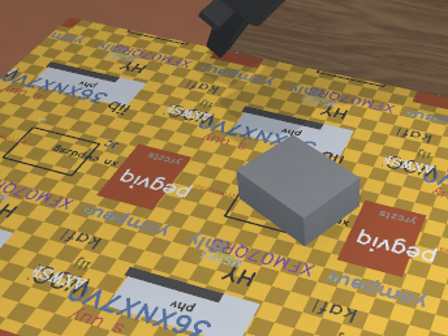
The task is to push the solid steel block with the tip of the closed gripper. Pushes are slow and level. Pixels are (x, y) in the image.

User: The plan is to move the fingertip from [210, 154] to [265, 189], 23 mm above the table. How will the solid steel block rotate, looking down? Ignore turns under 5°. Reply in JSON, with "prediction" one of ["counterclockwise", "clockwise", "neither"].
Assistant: {"prediction": "counterclockwise"}
